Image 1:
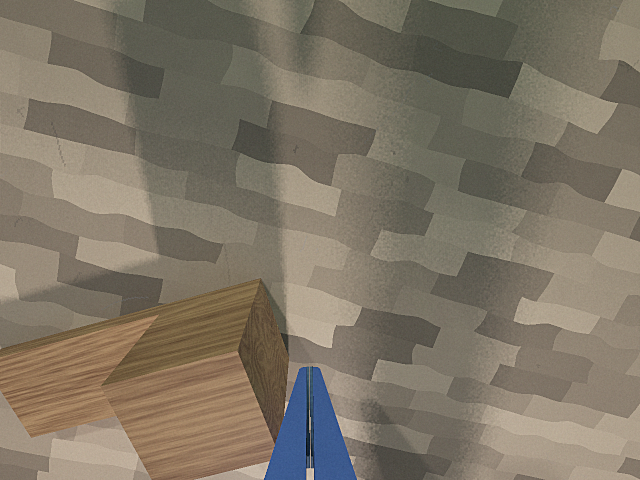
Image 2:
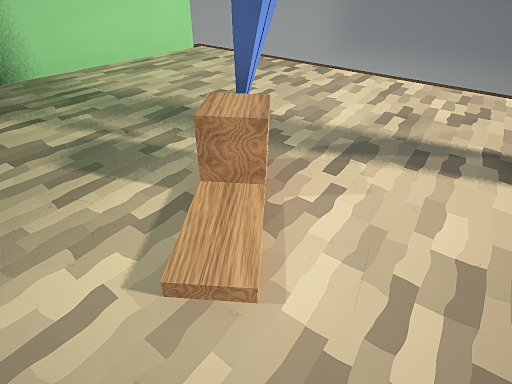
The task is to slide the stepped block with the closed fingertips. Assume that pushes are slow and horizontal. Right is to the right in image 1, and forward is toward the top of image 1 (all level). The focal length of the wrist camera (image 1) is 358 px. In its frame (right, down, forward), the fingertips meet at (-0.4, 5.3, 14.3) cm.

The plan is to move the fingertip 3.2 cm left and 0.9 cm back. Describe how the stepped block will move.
It slides along with almost no turn.
